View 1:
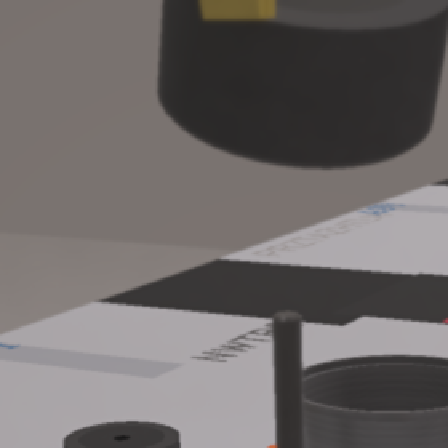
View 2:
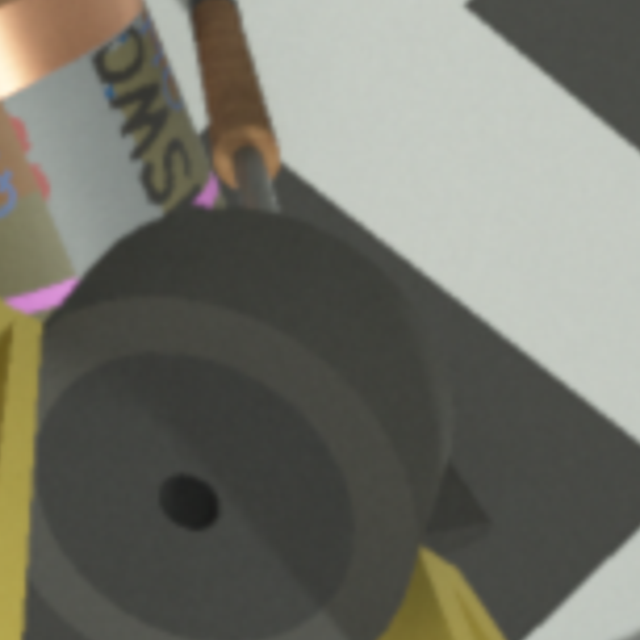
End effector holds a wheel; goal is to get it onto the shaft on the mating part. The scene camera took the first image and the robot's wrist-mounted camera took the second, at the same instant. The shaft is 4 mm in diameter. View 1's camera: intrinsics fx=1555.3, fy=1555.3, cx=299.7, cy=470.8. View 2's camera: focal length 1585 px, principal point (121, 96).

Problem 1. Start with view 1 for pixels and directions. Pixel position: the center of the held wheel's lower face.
(295, 107)
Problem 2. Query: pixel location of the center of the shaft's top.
(286, 314)
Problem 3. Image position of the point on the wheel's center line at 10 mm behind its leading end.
(304, 31)
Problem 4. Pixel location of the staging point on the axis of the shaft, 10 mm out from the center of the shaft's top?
(284, 239)
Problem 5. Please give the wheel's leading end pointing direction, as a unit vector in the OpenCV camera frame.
[-0.11, 0.79, 0.61]
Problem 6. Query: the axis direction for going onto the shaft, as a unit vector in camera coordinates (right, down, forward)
[0.02, 0.95, 0.32]
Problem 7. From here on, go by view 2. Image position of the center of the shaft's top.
(269, 254)
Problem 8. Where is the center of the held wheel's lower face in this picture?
(251, 388)
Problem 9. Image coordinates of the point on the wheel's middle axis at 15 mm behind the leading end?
(199, 484)
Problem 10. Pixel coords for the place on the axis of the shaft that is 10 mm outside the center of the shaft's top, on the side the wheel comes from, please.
(279, 294)
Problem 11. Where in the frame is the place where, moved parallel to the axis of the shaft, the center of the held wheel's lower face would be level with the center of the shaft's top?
(230, 264)
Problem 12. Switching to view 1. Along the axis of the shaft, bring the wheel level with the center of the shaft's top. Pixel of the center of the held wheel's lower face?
(300, 320)
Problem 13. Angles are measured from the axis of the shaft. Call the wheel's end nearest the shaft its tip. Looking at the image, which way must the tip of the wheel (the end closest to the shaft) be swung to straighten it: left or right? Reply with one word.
right
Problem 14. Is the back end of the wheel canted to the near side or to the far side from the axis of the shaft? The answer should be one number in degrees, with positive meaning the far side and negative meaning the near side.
-19
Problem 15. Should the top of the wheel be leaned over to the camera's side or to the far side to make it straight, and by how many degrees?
To the far side, 19 degrees.
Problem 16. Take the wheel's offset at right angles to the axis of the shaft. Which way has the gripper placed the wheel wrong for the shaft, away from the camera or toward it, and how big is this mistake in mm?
Toward the camera, 4 mm.
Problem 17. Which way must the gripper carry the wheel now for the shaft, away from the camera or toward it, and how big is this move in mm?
Away from the camera, 4 mm.
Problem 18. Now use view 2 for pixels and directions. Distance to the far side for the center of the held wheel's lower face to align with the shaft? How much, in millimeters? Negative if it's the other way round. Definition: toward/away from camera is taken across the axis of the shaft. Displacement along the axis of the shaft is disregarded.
0
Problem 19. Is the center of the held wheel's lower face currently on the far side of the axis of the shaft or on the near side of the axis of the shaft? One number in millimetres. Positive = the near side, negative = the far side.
0
